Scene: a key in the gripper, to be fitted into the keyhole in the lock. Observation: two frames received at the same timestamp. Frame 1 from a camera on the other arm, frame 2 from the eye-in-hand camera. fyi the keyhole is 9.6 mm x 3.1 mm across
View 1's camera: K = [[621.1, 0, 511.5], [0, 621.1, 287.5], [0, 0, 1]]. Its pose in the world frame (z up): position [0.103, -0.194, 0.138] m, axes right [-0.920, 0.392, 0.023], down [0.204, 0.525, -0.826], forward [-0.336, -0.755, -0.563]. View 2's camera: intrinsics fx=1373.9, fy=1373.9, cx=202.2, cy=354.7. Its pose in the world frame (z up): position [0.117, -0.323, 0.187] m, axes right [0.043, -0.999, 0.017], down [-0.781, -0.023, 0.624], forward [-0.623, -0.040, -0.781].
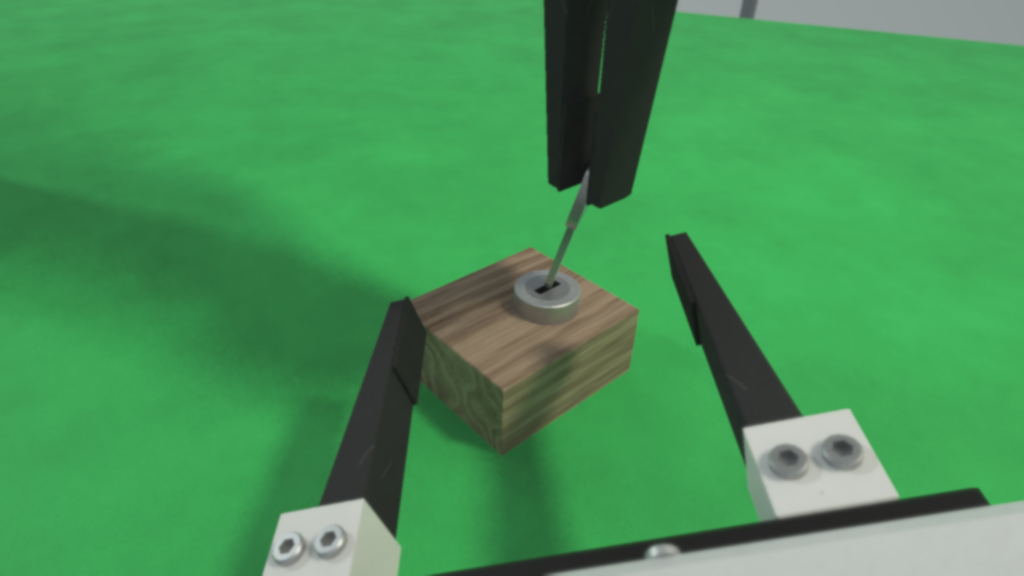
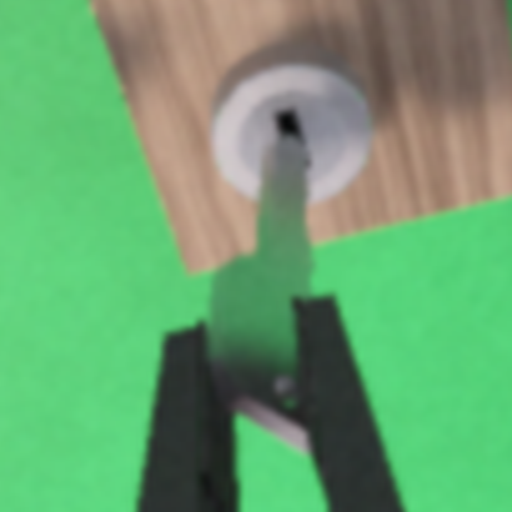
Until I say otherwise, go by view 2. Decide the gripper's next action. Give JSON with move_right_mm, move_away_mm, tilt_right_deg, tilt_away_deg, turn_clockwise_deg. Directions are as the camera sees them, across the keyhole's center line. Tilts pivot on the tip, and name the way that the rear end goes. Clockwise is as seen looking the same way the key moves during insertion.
{"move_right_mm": 0.0, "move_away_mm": -0.4, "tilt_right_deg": 8, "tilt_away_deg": -14, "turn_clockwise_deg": 31}

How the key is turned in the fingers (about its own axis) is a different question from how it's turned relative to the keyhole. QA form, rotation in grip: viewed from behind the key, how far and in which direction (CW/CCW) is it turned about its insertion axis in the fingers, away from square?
32° CCW

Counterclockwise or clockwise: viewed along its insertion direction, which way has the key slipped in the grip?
It has slipped counterclockwise in the grip.
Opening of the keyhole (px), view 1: [547, 287]
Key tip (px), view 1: [548, 285]
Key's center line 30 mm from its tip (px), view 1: [581, 204]
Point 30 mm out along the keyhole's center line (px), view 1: [552, 203]
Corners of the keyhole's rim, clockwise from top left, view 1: [533, 290], [554, 280], [561, 284], [540, 294]
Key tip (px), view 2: [293, 144]
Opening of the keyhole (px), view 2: [292, 140]
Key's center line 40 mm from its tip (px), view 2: [278, 387]
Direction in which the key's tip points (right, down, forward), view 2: [0.08, -0.80, 0.59]
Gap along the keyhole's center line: 1 mm
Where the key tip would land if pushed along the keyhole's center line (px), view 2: [293, 142]
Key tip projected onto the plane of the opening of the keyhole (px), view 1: [548, 286]
